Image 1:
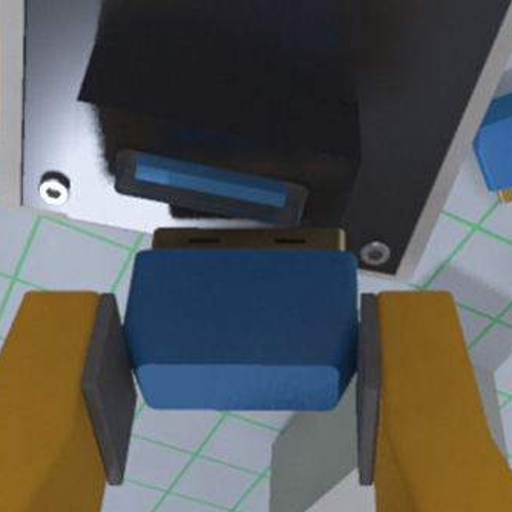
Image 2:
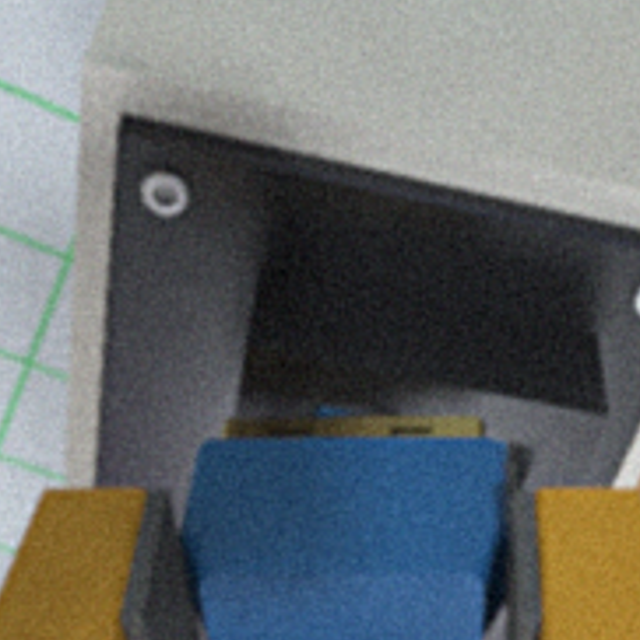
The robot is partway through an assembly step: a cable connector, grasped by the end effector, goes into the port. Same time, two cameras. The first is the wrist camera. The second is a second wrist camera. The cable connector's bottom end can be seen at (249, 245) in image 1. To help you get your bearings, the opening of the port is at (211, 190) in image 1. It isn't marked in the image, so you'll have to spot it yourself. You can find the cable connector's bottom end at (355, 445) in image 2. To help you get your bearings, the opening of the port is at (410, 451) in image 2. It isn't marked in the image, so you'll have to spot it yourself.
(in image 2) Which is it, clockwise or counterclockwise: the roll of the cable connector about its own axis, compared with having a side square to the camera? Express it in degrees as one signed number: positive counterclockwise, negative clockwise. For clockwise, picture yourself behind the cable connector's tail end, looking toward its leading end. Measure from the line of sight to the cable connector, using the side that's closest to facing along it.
6
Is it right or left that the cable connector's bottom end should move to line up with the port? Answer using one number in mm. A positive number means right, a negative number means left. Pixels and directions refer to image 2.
5.9
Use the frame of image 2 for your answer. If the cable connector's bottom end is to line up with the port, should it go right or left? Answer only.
Right
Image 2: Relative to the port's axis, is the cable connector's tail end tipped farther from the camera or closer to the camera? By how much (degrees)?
5 degrees closer
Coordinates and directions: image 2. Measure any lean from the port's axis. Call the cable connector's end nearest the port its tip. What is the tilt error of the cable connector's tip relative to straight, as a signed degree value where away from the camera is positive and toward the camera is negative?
+5°
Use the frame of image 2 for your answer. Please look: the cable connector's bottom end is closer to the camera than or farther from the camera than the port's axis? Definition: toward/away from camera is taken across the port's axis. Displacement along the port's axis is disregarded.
Closer
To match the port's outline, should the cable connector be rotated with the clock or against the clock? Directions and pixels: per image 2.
with
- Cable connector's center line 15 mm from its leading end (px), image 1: (244, 326)
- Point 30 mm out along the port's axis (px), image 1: (192, 342)
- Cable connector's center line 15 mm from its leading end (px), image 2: (349, 540)
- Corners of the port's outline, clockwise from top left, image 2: (294, 400), (539, 447), (518, 498), (283, 455)
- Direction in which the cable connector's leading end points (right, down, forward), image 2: [-0.01, -0.68, 0.73]
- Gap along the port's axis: 5.5 mm
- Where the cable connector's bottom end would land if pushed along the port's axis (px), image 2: (358, 411)
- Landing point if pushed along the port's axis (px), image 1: (251, 221)
